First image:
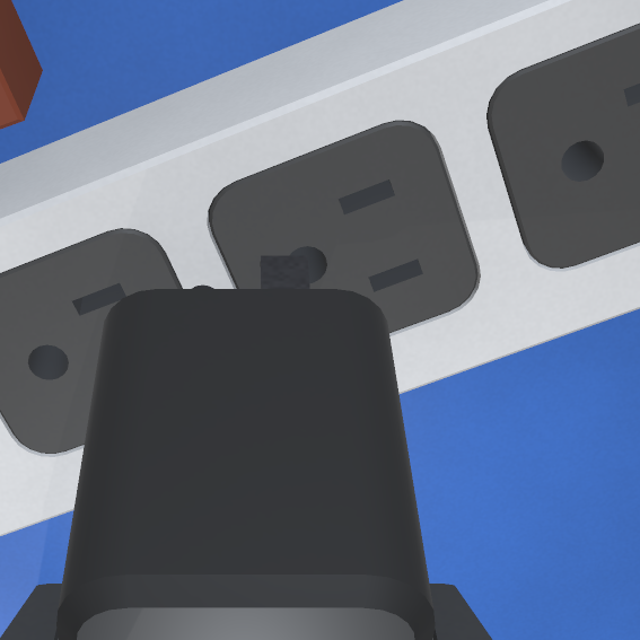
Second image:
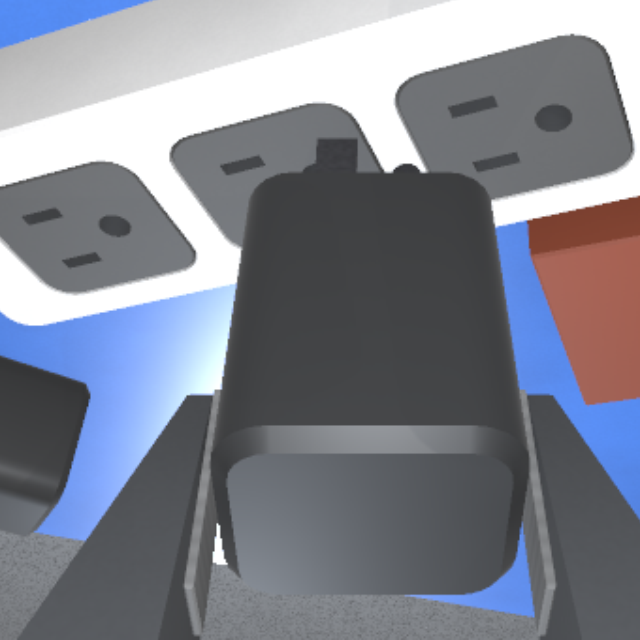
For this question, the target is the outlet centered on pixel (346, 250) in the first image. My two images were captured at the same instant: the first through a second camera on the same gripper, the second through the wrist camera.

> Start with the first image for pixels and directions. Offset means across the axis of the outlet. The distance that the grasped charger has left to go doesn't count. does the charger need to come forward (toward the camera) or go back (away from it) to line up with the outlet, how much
forward, 2.8 mm
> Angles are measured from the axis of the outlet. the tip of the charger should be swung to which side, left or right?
left
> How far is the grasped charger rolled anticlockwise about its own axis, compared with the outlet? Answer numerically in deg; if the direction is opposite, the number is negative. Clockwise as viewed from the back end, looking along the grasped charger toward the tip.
-21
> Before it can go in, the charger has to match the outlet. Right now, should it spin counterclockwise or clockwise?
counterclockwise
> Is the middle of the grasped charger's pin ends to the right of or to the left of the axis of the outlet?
Left
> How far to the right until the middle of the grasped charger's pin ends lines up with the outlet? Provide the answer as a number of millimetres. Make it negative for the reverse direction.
14.8
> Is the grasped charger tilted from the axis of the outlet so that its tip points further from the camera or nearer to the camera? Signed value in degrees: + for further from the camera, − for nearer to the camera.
-8
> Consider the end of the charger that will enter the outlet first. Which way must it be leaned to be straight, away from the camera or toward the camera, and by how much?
Away from the camera, 8°
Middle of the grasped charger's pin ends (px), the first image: (245, 297)
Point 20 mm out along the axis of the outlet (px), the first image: (366, 317)
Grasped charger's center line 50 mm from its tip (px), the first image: (245, 574)
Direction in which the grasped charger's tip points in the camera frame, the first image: [0.00, -0.61, 0.79]
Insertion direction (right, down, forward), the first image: [-0.05, -0.48, 0.87]
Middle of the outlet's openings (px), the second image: (287, 183)
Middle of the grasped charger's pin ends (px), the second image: (370, 173)
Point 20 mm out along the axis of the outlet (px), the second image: (273, 277)
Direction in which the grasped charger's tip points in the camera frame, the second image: [0.00, -0.61, 0.79]
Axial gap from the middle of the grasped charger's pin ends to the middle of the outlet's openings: 2.4 mm
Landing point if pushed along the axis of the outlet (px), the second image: (370, 162)
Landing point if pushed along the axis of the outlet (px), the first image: (244, 289)
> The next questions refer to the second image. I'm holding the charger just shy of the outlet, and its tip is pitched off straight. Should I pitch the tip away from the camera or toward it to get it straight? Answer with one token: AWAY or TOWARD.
TOWARD
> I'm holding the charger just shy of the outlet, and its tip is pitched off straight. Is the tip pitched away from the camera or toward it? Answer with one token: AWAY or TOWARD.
AWAY
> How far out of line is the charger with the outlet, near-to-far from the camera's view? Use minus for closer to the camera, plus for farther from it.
-7.1 mm
